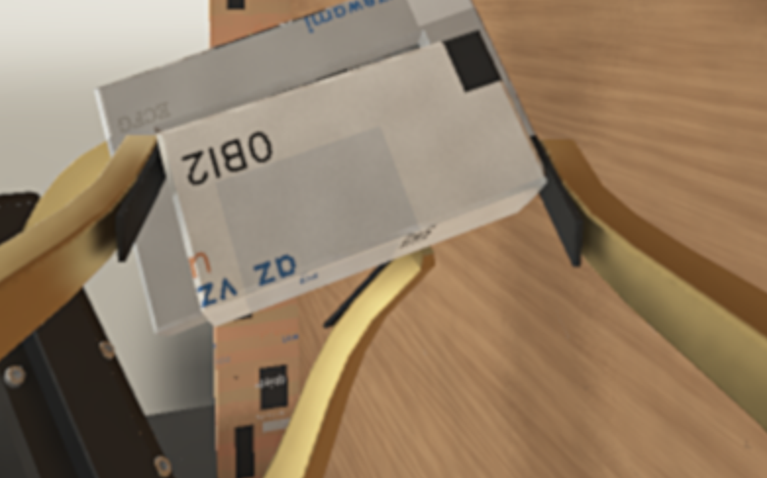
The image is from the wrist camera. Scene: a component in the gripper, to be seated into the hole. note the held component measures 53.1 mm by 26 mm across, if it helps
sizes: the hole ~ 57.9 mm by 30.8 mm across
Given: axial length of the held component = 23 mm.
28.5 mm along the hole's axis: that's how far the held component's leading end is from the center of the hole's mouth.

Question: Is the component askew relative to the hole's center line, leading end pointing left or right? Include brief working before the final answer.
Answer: Leading end at (345, 192)
20 mm back along its center line: (352, 161)
If it were straight, that would be at (345, 168)
The difference has a component of 7.2 px right
At about 6.64 px/mm, that's 7.2 / 6.64 = 1.1 mm
Its tail end leans asin(1.1 / 20) = 3° that way, so its leading end points left
Answer: Left
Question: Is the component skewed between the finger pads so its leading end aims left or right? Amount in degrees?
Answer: 3 degrees left
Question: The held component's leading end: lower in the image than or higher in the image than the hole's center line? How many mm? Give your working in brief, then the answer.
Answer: Leading end at (345, 192), hole at (319, 151)
Gap along the axis ≈ 28.5 mm
Pushed straight in, it lands at (345, 217)
Its miss has a component of 65.8 px down in the image
Scale that way ≈ 4.99 px/mm
Offset = 65.8 / 4.99 = 13.2 mm
Answer: 13.2 mm lower
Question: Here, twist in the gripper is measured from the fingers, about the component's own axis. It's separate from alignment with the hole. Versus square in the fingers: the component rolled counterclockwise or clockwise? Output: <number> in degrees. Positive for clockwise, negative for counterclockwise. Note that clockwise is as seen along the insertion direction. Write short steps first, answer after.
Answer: Across its leading end, its midline runs from (198, 244) to (481, 143)
Square in the fingers, that would run from (194, 188) to (493, 195)
So it's rolled about 21° counterclockwise
Answer: -21
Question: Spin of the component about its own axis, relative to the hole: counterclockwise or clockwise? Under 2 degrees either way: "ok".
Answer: ok
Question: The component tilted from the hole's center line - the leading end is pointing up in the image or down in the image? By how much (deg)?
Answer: 3 degrees down
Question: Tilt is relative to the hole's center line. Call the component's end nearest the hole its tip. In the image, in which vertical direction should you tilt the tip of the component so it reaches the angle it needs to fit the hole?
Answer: Up
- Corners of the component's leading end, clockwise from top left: (180, 174), (454, 82), (510, 210), (218, 319)
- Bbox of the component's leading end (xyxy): [180, 82, 510, 319]
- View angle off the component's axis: 13 degrees
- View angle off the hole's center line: 13 degrees
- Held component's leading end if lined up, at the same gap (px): (314, 116)
